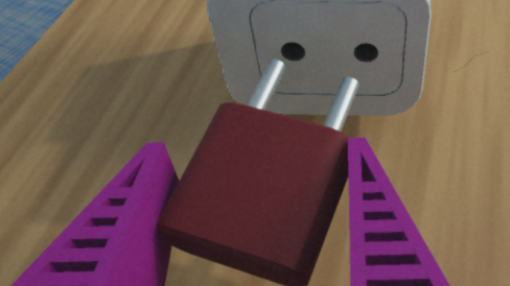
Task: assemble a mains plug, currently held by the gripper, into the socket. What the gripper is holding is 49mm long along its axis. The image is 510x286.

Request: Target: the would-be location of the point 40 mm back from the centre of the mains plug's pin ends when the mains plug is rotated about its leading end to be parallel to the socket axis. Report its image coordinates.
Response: (295, 211)
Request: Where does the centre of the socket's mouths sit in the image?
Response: (329, 52)
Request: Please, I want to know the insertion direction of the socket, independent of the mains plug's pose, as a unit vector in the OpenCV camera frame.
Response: [0.05, -0.76, 0.65]
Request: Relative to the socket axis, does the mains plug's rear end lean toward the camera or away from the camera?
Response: away
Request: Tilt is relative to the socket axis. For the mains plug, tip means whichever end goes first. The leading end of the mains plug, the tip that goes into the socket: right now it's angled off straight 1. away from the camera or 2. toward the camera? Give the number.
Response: 2
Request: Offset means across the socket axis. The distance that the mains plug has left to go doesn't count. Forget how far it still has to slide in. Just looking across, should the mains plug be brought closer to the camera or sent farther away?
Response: farther away
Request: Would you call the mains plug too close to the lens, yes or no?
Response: Yes
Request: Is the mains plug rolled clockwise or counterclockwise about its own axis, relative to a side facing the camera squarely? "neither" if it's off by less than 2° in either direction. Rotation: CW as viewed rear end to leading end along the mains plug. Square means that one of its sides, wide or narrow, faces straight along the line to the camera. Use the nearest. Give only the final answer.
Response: counterclockwise
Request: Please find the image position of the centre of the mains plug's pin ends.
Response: (314, 72)
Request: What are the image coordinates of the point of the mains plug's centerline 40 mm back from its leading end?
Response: (247, 220)
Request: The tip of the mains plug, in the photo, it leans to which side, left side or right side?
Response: right
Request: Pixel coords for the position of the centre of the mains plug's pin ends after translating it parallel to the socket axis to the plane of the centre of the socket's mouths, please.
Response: (318, 42)
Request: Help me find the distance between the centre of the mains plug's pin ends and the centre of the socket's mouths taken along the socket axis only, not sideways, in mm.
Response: 11.2 mm
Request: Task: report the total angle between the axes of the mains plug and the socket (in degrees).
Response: 20°
